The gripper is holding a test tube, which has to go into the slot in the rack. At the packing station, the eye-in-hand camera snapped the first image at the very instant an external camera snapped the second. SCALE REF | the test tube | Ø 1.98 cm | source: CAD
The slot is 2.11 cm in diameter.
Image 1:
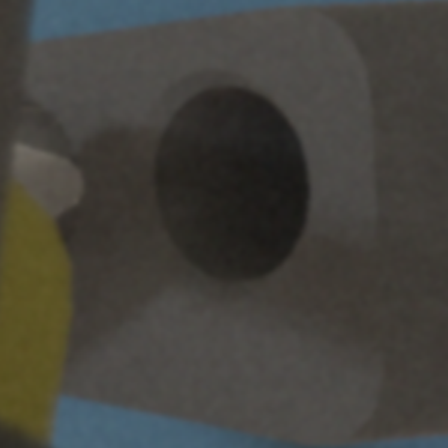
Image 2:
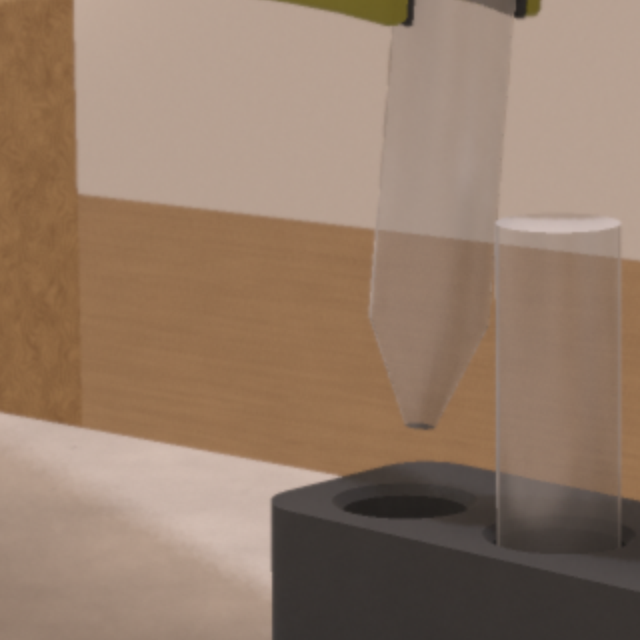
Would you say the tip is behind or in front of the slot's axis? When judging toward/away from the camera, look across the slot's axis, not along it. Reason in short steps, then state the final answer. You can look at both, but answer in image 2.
Image 2: tip at x=420, y=426, slot at x=405, y=500
Image 1: tip at x=67, y=182, slot at x=213, y=184
Let g be the gap along the axis, d the offset away from image 2's camera, and s the offset to the right in image 2
s ≈ 2.6 mm
In image 2 it looks 12.2 mm out along the axis: 0.97 g + 0.24 d = 12.2
In image 1 it looks -1.2 mm across the axis (down is positive): 0.77 d + 0.63 s = -1.2
Solving: g = 13.5 mm, d = -3.7 mm
Answer: in front

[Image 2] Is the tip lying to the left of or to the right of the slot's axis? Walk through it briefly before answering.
Tip at x=420, y=426, slot at x=405, y=500
Gap along the axis ≈ 13.5 mm
Pushed straight in, it lands at x=420, y=506
Its miss has a component of 15.6 px to the right
Scale that way ≈ 6.03 px/mm
Offset = 15.6 / 6.03 = 2.6 mm
Answer: right

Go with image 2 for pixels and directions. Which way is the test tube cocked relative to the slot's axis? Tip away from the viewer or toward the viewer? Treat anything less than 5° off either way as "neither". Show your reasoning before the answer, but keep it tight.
If it were straight, the test tube would be seen about 77° from end-on
It's seen about 78° from end-on
Its tail end leans 78 - 77 = 1° away from the viewer, so its tip points toward the viewer
Answer: neither

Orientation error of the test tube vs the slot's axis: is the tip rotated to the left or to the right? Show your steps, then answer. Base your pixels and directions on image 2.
Tip at x=420, y=426
50 mm back along its center line: x=444, y=126
If it were straight, that would be at x=417, y=125
The difference has a component of 26.3 px to the right
At about 6.14 px/mm, that's 26.3 / 6.14 = 4.3 mm
Its tail end leans asin(4.3 / 50) = 5° that way, so its tip points to the left
Answer: left

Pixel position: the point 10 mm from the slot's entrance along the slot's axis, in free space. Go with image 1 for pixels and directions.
x=126, y=189

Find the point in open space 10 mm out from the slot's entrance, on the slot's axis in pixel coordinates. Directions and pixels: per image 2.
x=404, y=441

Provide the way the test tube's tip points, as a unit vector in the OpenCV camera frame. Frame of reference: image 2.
[-0.07, 0.99, 0.11]

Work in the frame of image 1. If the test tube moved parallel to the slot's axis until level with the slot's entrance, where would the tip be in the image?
x=181, y=175
